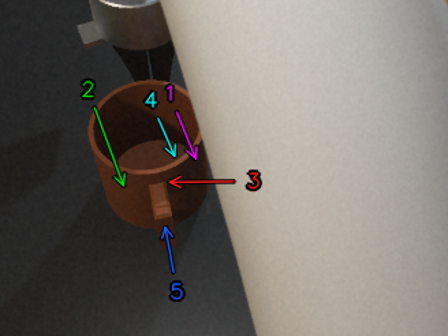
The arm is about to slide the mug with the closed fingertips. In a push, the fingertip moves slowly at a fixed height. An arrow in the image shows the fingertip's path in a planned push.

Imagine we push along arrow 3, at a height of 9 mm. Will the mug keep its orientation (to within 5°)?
Yes
